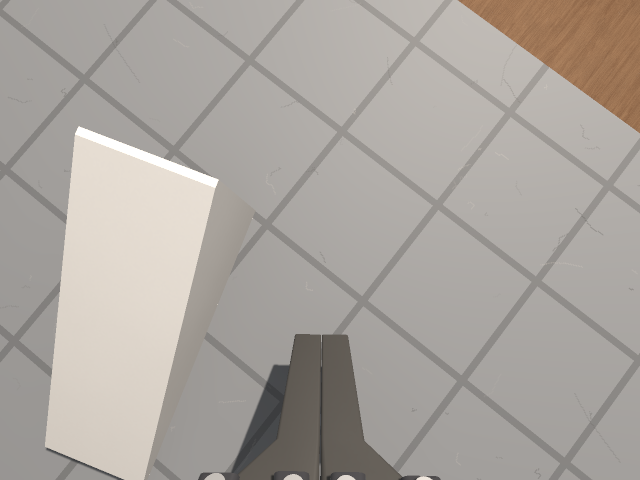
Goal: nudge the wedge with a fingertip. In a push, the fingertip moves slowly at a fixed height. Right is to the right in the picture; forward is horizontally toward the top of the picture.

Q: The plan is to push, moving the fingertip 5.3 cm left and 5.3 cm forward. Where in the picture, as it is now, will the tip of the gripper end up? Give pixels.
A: (155, 192)

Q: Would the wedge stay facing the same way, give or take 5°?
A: No.

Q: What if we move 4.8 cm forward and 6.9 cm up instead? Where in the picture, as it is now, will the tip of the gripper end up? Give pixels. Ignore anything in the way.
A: (319, 119)
